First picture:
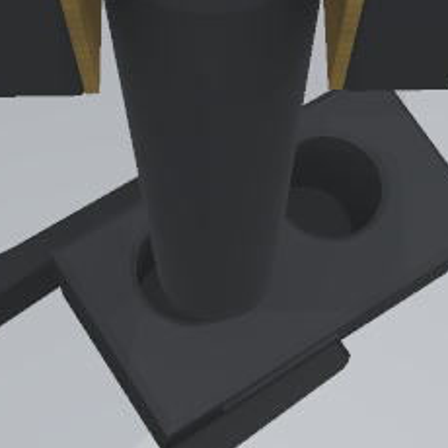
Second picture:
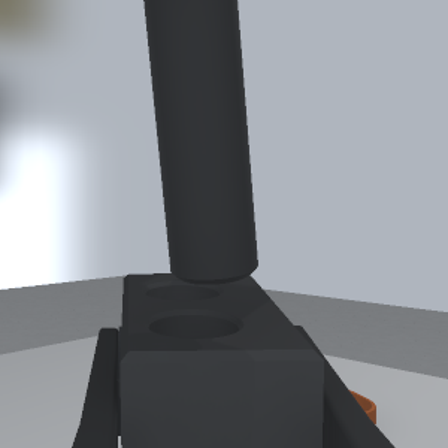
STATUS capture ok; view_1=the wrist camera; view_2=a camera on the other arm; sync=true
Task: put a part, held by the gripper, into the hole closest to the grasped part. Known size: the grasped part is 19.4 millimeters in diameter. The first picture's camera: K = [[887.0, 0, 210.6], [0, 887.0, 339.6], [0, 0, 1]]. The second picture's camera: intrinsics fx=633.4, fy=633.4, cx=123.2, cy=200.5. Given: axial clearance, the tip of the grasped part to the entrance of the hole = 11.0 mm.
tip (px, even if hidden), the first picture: (216, 266)
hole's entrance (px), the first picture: (192, 266)
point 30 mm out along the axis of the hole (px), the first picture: (204, 202)
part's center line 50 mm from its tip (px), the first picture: (214, 105)
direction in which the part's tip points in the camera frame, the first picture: [0.01, 0.28, 0.96]
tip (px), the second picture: (214, 273)
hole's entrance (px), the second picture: (193, 322)
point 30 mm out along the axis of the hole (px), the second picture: (193, 189)
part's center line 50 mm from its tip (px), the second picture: (194, 45)
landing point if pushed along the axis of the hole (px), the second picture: (214, 321)
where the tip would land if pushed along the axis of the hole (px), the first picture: (211, 285)
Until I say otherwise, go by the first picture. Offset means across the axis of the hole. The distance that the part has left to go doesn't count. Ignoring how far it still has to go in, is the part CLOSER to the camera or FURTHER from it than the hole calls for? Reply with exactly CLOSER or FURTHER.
CLOSER
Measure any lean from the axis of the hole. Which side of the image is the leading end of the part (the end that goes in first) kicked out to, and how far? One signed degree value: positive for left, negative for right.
-5.6°
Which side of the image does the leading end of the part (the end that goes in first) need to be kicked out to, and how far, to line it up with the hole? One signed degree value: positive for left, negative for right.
5.6°
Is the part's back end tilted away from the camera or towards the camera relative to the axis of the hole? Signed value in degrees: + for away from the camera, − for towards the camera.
+1.9
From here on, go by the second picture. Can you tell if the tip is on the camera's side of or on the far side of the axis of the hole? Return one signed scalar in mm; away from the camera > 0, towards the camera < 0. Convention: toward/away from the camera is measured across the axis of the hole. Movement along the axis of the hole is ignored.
+1
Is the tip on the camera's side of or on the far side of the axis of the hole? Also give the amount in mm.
far side, 1 mm
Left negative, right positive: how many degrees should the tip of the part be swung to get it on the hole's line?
-4.9°
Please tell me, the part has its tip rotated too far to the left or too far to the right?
Too far to the right.
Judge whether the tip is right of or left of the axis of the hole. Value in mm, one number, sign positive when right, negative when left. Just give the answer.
+5
